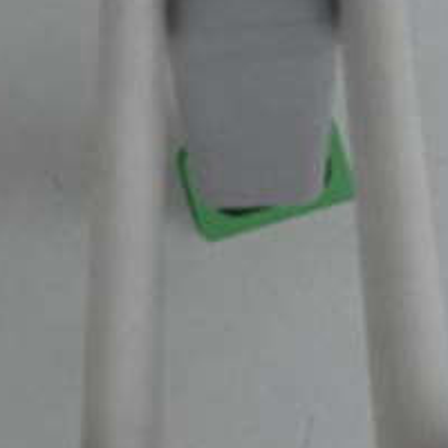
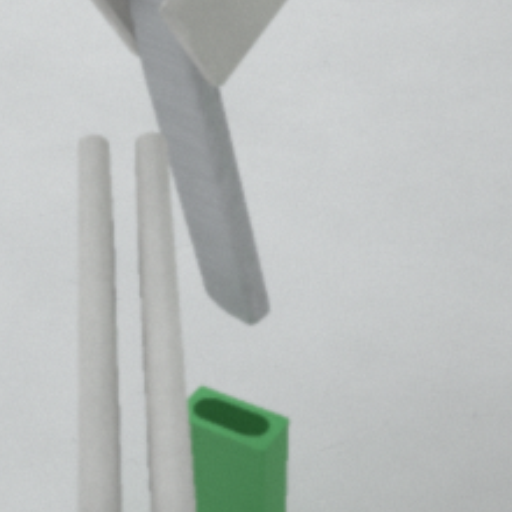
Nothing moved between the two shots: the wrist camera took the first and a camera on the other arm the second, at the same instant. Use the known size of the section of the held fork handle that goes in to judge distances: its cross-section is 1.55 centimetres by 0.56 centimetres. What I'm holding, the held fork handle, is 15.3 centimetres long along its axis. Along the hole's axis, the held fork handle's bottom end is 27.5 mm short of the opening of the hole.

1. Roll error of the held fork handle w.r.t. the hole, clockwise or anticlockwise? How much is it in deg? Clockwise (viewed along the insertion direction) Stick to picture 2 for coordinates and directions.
clockwise, 15°

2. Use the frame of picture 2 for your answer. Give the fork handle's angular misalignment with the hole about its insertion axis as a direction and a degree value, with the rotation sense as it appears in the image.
clockwise 15 deg

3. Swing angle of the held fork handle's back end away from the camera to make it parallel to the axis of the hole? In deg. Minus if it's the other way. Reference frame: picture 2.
13

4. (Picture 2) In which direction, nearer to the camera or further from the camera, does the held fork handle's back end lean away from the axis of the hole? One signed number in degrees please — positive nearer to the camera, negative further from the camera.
13

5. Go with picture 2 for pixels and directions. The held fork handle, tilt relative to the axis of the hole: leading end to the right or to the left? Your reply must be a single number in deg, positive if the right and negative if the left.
10

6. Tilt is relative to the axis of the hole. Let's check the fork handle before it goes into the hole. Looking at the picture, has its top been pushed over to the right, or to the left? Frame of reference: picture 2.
Left

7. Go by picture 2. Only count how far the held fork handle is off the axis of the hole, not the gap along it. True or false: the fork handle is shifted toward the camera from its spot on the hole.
True

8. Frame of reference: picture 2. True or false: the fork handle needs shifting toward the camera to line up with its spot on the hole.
False
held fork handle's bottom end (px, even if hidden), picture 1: [258, 191]
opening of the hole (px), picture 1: [269, 179]
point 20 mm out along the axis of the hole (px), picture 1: [274, 183]
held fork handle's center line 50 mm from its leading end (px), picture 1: [253, 57]
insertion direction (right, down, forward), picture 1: [0.01, 0.08, 1.00]
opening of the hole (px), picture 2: [230, 416]
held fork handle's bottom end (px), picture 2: [240, 312]
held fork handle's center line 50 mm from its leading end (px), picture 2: [189, 112]
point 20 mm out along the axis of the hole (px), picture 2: [230, 340]
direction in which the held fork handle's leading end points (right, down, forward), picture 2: [0.27, 0.73, 0.63]
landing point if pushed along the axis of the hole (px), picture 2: [240, 420]
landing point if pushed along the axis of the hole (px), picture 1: [254, 184]

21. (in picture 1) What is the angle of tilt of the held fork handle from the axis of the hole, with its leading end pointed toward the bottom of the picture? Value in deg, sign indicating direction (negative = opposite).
16
